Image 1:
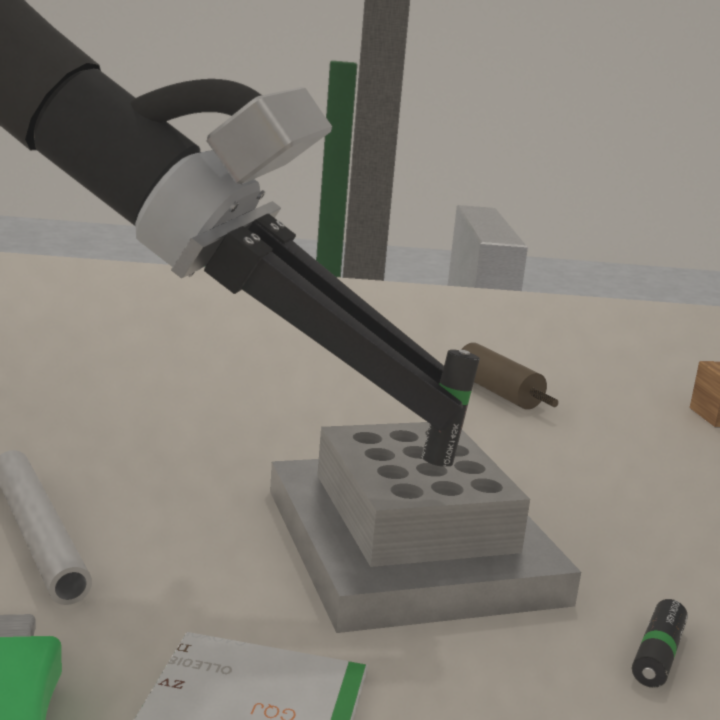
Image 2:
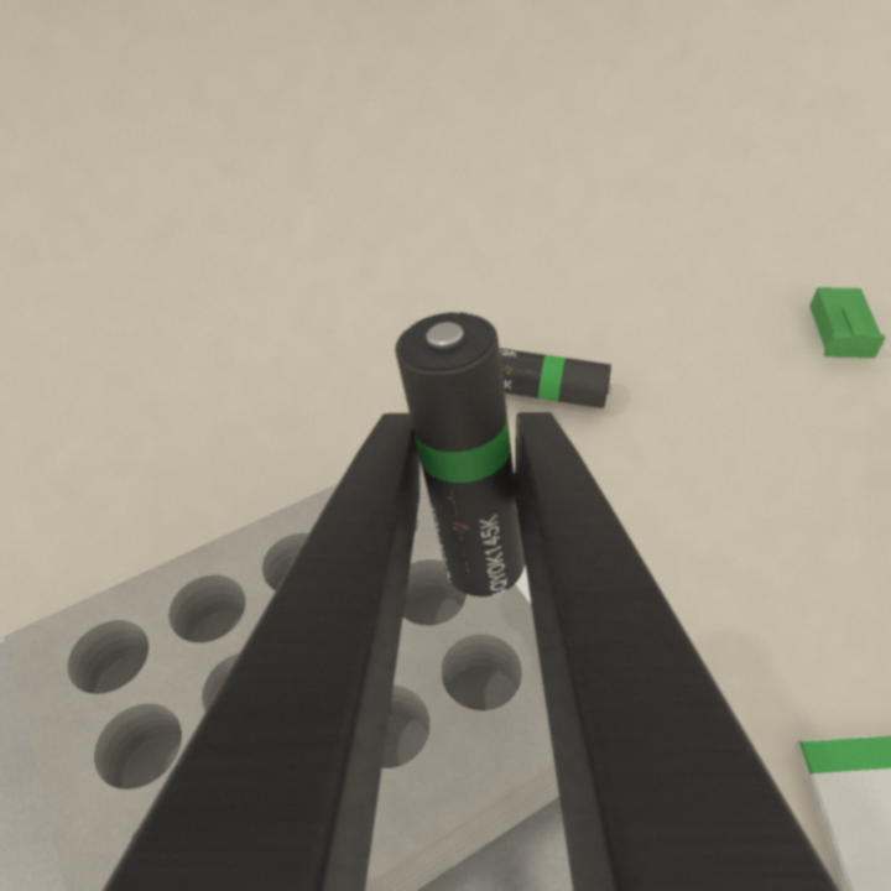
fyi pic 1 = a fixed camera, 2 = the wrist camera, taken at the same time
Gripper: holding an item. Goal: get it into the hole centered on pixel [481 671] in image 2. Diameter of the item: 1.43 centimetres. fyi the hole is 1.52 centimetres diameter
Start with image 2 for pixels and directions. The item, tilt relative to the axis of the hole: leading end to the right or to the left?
Right
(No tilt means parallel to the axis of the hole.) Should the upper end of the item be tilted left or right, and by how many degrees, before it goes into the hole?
Right, 7 degrees
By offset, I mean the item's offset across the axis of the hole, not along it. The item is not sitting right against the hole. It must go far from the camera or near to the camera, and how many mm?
Near to the camera, by 12.1 mm.
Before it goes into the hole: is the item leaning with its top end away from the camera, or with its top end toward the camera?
away
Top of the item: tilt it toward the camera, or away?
Toward
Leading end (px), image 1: (437, 461)
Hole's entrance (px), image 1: (407, 491)
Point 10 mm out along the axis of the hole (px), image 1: (409, 471)
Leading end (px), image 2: (485, 565)
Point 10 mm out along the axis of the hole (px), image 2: (482, 646)
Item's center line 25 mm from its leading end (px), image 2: (468, 467)
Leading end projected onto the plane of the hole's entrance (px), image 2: (483, 613)
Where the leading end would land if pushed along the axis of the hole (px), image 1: (432, 496)
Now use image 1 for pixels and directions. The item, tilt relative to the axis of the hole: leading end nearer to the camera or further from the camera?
Nearer
